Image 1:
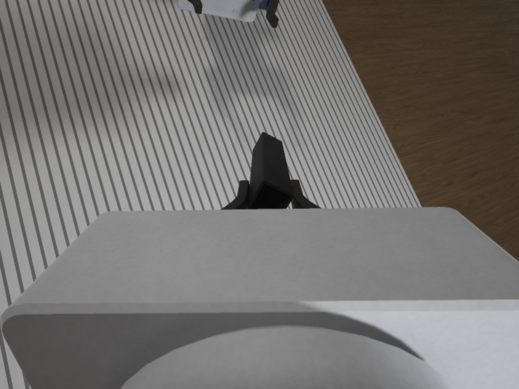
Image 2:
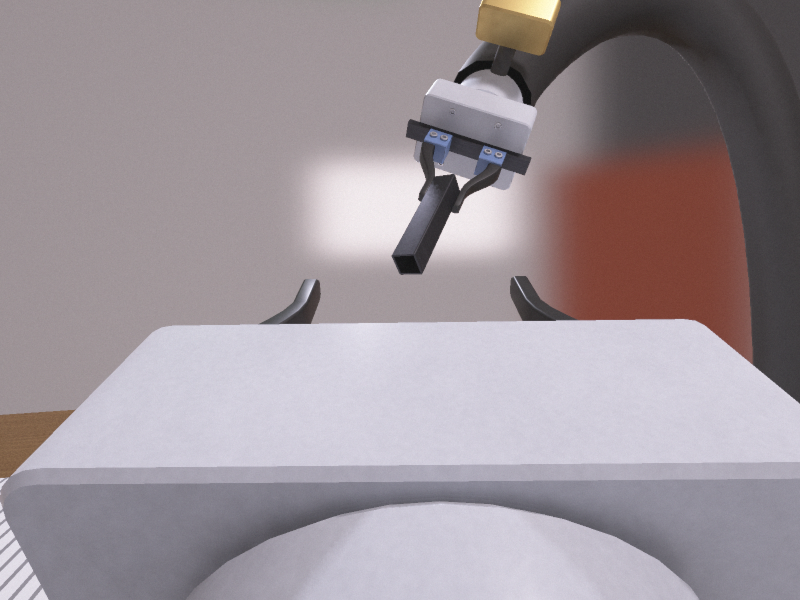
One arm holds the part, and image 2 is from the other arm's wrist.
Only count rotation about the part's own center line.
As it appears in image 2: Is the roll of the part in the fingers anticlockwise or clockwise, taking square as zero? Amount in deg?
29° anticlockwise
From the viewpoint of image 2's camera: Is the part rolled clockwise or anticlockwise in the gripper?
Anticlockwise
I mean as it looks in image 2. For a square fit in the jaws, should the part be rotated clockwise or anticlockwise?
Clockwise
